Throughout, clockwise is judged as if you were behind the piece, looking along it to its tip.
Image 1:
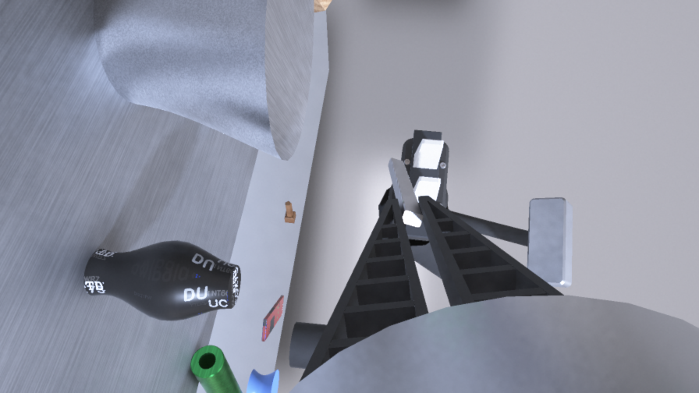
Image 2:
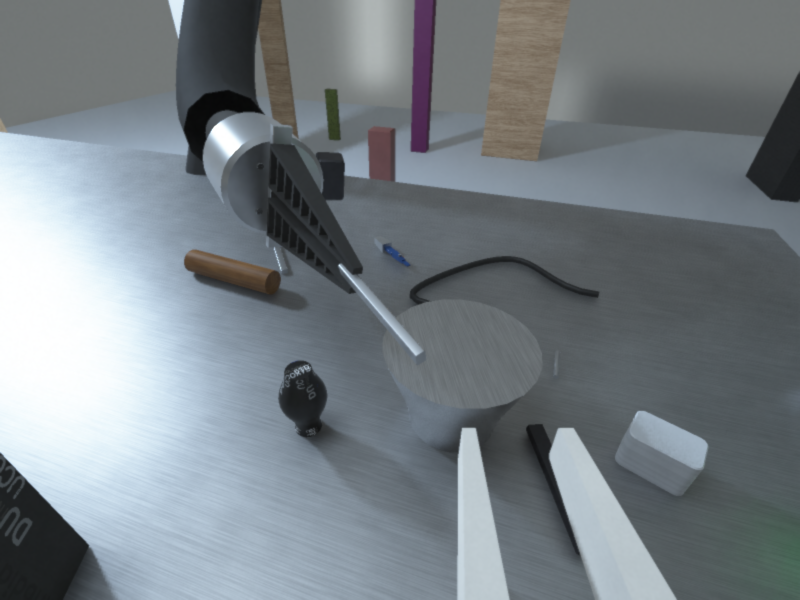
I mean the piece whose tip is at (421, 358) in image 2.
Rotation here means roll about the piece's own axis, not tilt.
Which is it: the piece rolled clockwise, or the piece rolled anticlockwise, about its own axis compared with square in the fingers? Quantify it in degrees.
Clockwise, 23 deg

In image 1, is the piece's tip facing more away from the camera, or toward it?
Away

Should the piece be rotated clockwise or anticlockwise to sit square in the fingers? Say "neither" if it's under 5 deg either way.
Anticlockwise
